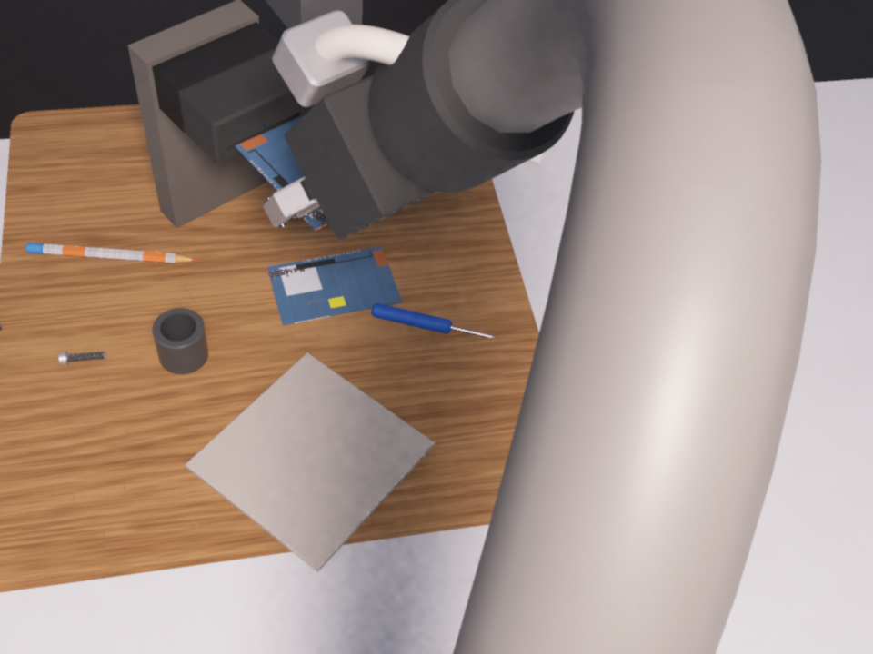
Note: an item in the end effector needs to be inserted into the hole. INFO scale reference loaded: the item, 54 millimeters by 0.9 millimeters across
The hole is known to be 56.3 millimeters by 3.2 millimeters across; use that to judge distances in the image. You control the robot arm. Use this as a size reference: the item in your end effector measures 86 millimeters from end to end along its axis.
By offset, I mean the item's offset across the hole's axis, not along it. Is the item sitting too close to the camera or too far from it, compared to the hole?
Too close
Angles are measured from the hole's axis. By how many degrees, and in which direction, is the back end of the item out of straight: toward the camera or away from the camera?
3°, toward the camera
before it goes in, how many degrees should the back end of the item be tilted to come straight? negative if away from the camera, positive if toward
-3°
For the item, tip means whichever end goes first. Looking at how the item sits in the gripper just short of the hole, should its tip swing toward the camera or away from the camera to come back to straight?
Its tip should swing 3° toward the camera.
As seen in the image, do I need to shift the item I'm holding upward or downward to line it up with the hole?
downward
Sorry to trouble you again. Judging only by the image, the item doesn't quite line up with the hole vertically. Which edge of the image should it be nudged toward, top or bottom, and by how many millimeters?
Bottom, 4 mm
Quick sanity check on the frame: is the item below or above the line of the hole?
Above
